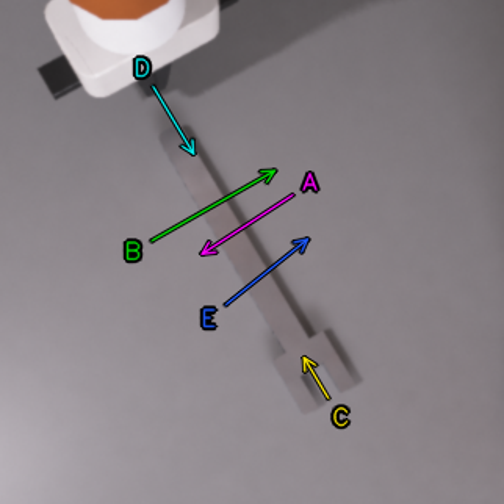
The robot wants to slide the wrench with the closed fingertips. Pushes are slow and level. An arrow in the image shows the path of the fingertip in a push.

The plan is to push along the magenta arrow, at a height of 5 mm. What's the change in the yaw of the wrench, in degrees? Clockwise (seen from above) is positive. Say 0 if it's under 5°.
-22
